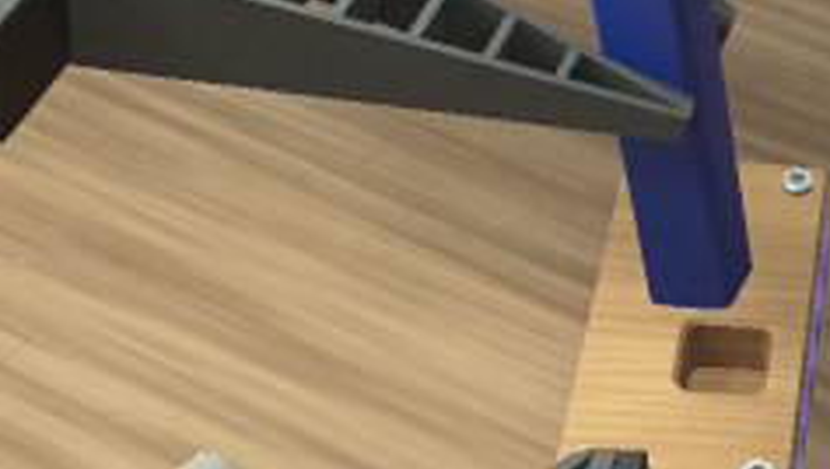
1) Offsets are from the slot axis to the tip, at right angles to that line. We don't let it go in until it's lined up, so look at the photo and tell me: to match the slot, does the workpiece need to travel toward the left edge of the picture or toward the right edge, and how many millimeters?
Toward the right edge, 3.5 mm
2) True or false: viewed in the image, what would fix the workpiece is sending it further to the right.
True
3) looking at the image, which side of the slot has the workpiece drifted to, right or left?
left
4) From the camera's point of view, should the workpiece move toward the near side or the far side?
Toward the far side.
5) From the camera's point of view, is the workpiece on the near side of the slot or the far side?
The near side.
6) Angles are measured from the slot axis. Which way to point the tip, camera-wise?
Away from the camera.
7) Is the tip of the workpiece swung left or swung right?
It's swung right.
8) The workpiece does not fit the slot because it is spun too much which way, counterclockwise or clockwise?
clockwise
